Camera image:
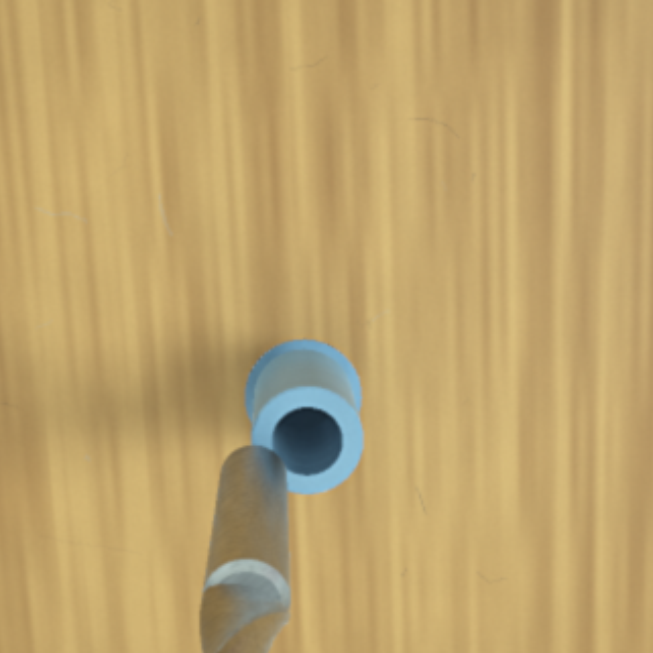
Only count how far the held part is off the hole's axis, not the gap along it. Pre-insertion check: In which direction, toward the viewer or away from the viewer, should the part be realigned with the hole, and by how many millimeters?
Toward the viewer, 6 mm
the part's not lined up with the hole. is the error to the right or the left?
to the left
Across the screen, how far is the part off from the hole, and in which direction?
10 mm to the left
